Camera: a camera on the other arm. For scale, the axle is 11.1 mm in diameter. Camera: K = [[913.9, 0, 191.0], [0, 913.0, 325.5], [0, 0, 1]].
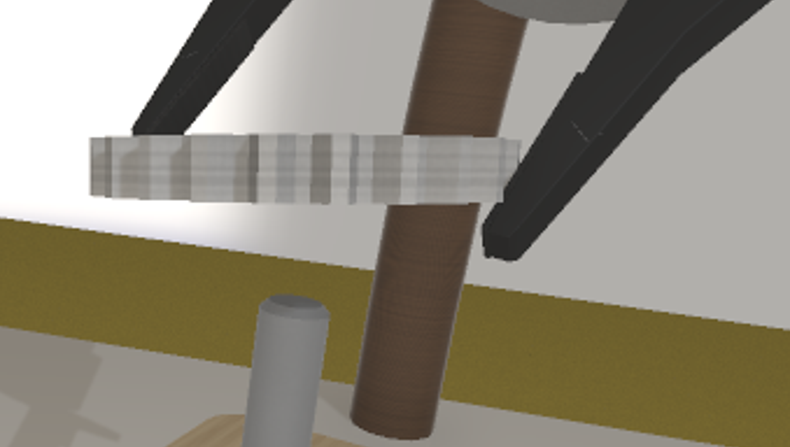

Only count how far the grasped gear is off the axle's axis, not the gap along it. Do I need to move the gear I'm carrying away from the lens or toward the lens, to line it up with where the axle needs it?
I need to move it away from the lens.

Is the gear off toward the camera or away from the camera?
toward the camera

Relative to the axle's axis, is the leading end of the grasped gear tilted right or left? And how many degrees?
right, 6 degrees

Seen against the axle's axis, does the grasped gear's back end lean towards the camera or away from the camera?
away

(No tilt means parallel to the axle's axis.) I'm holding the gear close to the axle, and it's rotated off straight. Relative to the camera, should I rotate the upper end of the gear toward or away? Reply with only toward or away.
toward

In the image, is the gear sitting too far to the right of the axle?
No
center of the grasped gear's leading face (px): [297, 195]
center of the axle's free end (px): [295, 301]
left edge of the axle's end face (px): [268, 297]
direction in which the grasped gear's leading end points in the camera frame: [-0.01, 0.98, 0.17]
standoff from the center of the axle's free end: 17.5 mm
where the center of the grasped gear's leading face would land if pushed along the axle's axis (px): [281, 315]
